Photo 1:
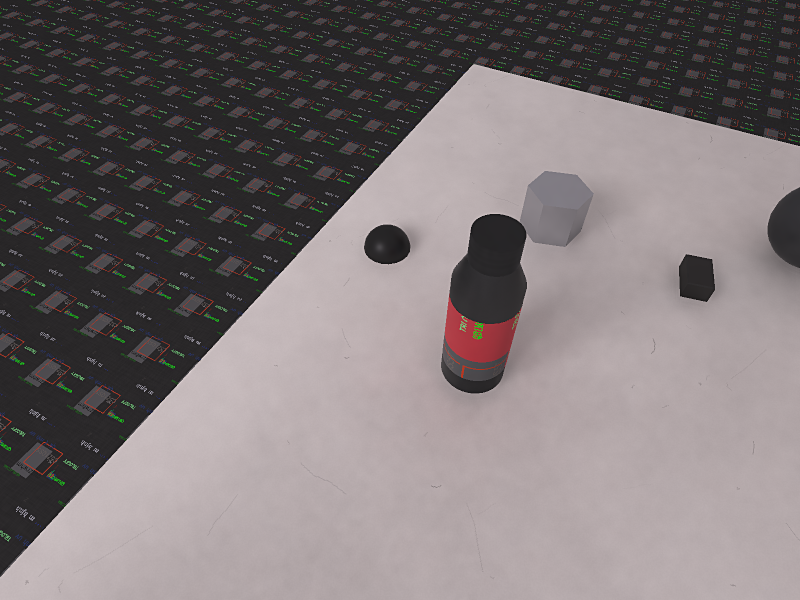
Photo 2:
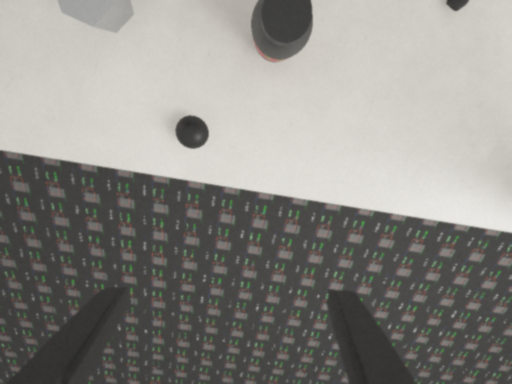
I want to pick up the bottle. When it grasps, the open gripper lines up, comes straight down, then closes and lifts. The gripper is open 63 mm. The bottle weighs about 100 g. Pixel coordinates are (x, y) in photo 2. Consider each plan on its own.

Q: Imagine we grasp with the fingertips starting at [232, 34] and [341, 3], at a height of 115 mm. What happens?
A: It's held firmly, and lifts cleanly.

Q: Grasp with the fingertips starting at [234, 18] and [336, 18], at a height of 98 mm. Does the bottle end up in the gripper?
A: Yes
